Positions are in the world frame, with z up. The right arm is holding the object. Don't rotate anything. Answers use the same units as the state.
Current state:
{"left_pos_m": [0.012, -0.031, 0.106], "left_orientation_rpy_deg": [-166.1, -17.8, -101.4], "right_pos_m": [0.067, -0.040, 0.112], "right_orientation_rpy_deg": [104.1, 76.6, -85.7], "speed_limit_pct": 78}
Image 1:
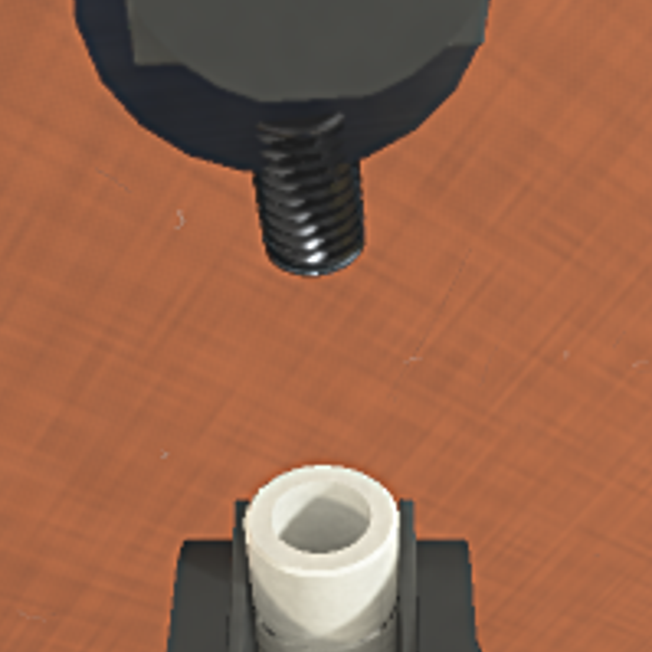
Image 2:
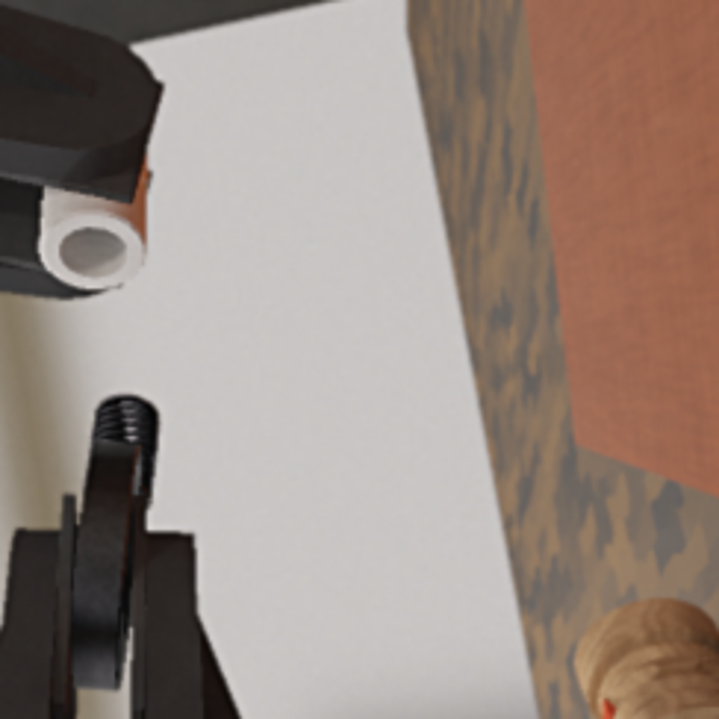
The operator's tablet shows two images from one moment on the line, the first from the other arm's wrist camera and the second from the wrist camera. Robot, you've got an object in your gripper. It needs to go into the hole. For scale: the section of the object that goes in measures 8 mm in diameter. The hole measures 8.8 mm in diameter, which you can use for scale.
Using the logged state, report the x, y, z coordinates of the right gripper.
[0.067, -0.040, 0.112]
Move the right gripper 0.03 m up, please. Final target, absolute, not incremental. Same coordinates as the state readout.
[0.067, -0.040, 0.142]
